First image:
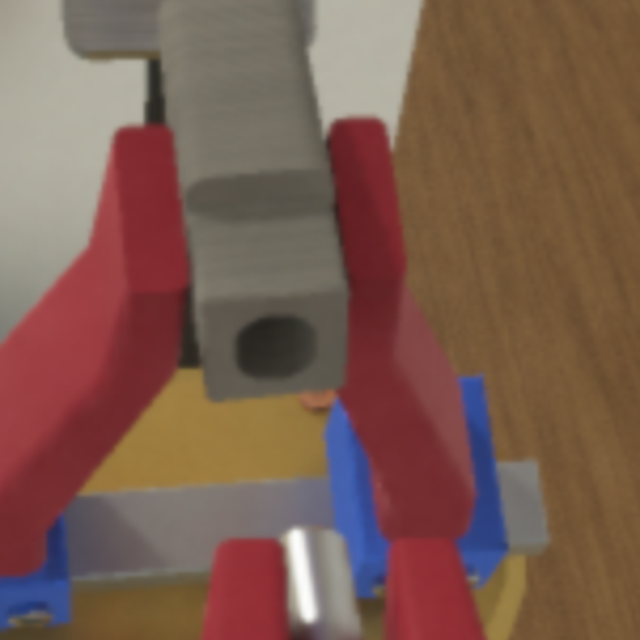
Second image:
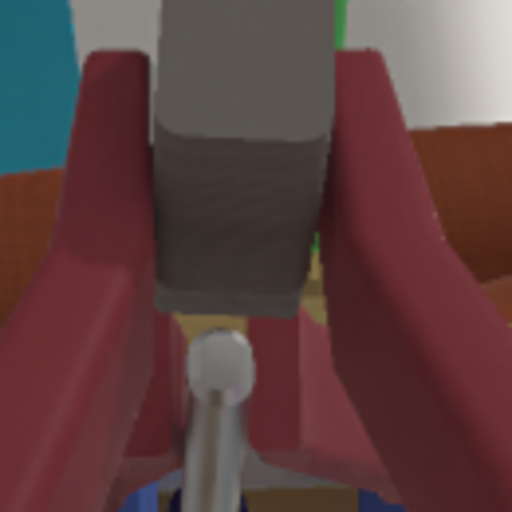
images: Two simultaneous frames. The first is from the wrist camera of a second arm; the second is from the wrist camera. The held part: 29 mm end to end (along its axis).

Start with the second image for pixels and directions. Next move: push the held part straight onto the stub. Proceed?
Not yet. Roll the held part 4° anticlockwise, as seen from its tail end. Shift the held part 1.6 mm toward the viewer. Then guide it straight on.

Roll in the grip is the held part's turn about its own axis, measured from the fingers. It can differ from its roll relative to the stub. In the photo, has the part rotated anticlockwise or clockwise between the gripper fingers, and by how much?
It has rotated 4° clockwise between the fingers.

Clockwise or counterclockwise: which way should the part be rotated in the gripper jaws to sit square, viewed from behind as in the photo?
Counterclockwise
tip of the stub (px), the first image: (305, 544)
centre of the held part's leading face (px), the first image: (275, 348)
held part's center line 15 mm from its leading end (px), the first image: (252, 202)
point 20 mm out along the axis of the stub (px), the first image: (270, 330)
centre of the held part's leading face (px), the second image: (229, 244)
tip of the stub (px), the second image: (221, 361)
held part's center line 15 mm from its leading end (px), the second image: (237, 138)
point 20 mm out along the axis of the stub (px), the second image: (230, 242)
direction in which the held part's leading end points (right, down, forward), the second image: [-0.09, 0.60, 0.79]
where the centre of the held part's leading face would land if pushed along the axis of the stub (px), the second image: (221, 344)
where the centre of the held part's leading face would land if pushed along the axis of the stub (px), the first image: (306, 533)
